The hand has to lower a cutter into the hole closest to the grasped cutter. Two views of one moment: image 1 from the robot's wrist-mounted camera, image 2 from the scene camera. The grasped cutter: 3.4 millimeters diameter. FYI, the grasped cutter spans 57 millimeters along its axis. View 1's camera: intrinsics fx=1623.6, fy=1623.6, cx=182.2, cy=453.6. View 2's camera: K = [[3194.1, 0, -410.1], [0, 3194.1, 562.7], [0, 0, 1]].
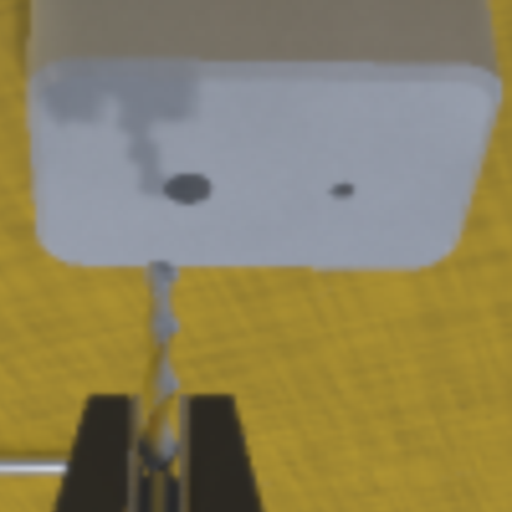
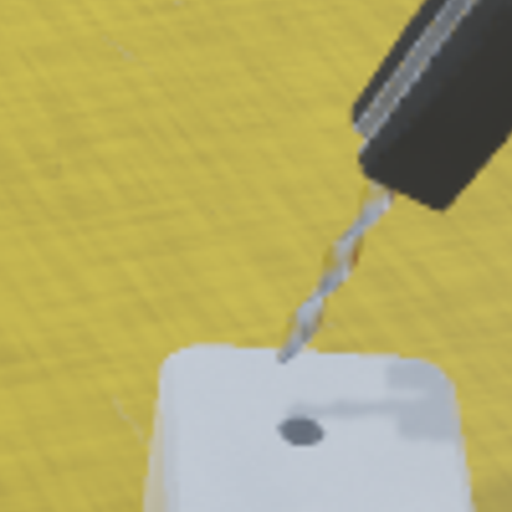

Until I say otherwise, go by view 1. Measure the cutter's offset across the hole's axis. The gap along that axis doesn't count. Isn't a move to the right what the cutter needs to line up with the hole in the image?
Yes

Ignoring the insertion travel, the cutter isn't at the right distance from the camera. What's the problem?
It's too far from the camera.

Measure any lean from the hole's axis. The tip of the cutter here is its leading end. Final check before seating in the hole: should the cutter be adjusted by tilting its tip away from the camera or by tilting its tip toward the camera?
It should be adjusted by tilting its tip 18° toward the camera.

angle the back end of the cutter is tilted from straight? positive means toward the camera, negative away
+18°

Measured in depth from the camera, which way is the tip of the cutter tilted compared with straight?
Away from the camera
